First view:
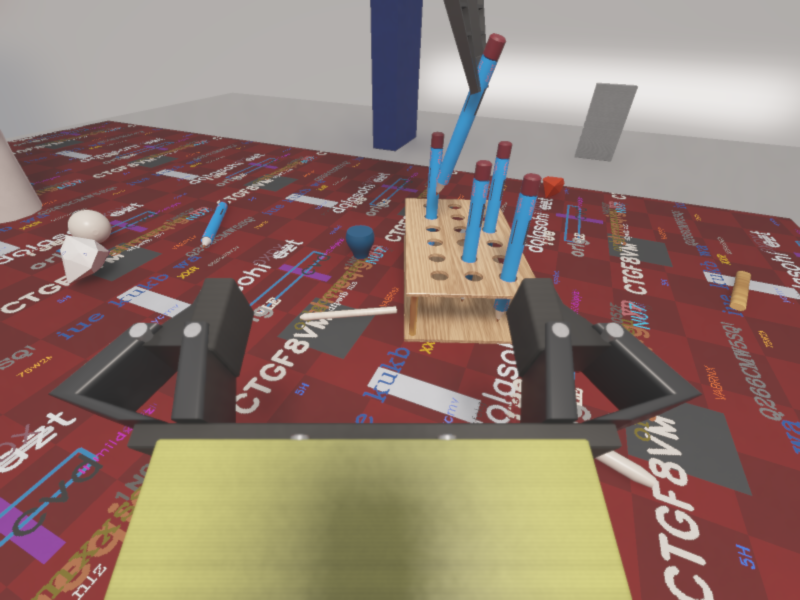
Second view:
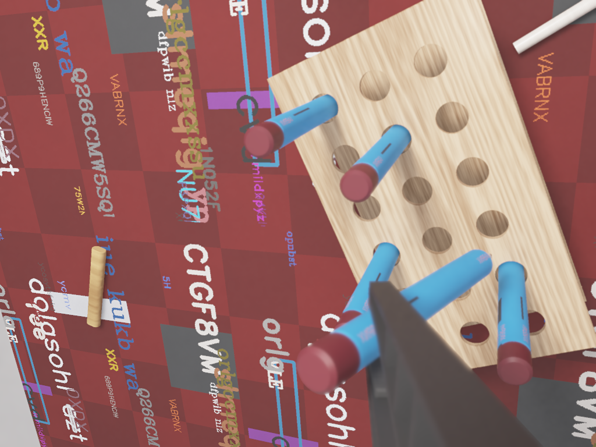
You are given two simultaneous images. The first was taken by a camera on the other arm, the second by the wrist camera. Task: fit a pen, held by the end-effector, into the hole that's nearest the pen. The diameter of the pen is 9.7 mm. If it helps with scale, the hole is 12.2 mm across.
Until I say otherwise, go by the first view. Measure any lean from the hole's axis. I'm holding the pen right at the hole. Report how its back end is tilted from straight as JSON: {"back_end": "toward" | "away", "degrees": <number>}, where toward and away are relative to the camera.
{"back_end": "toward", "degrees": 13}
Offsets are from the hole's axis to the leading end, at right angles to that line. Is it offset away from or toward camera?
Away
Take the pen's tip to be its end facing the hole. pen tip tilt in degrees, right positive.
-14
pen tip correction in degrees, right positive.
14
